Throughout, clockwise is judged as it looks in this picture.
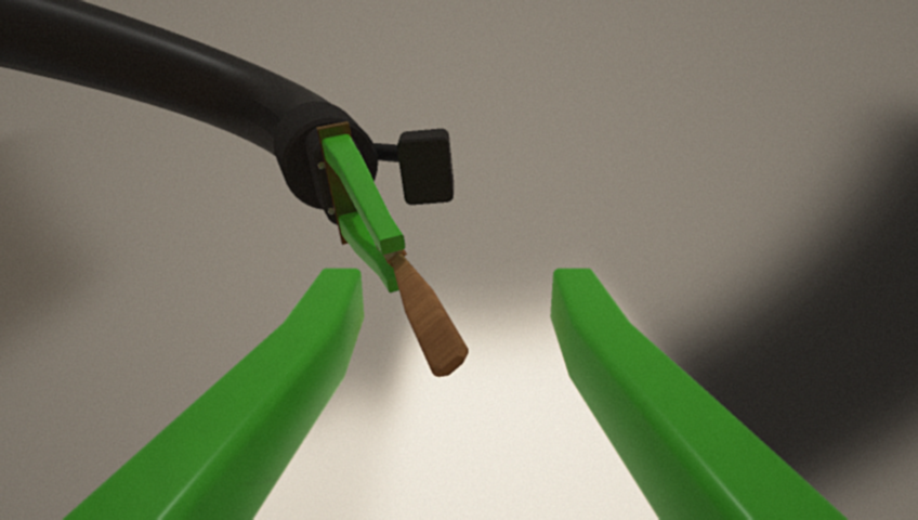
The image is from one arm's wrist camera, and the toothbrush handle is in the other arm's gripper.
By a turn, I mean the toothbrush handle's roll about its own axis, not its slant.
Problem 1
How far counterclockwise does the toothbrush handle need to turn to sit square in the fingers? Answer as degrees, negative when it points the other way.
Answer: -30.8

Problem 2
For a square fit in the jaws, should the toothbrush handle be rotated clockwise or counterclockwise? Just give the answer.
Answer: Clockwise
